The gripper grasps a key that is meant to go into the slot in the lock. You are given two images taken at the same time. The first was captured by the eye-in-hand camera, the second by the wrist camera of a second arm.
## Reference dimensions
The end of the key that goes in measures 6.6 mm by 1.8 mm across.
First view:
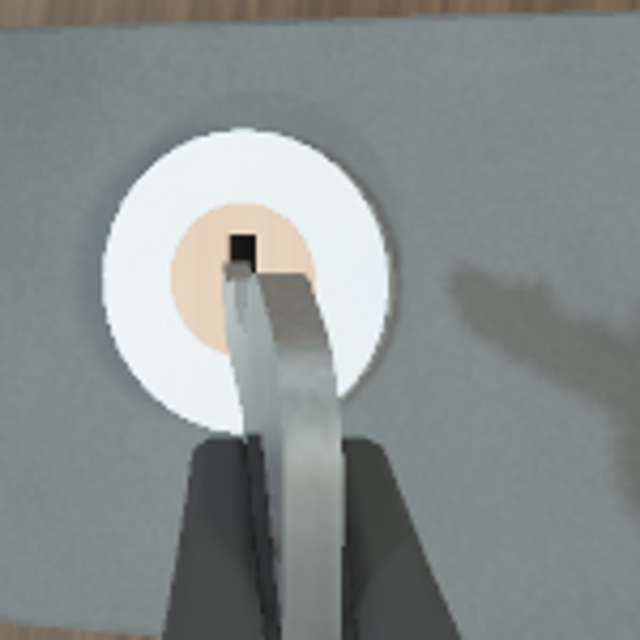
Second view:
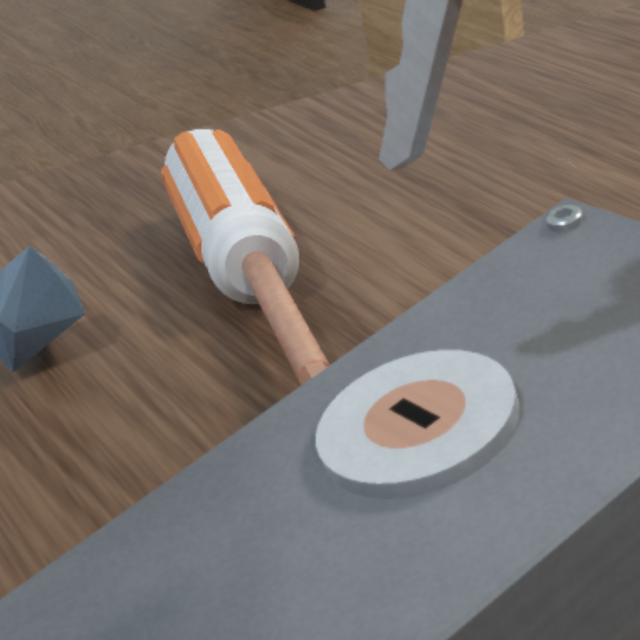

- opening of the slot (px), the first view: (241,279)
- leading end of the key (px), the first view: (235,276)
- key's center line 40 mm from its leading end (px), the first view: (310,567)
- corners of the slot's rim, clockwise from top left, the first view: (227,234), (256,234), (256,324), (227,323)
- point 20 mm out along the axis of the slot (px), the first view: (166,272)
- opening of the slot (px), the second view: (414,413)
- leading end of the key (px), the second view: (391,163)
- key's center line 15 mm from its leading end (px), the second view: (424,25)
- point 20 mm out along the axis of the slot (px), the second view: (359,267)
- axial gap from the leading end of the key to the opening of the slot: 28.1 mm
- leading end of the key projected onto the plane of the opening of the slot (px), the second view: (463,378)
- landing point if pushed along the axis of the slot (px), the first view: (332,285)
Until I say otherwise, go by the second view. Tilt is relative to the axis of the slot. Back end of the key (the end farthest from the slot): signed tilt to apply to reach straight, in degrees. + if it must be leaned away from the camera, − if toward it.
9.7°
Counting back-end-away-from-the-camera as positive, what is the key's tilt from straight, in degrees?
-9.7 degrees
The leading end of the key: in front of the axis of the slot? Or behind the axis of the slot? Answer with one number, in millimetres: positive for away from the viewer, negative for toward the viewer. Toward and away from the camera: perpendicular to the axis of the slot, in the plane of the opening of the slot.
3.4
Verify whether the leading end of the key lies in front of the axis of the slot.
no
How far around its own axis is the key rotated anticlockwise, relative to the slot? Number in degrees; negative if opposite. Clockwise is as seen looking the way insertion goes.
-2.5
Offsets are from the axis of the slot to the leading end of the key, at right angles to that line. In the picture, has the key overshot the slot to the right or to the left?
It has overshot to the right.
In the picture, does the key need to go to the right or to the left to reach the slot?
It needs to go to the left.
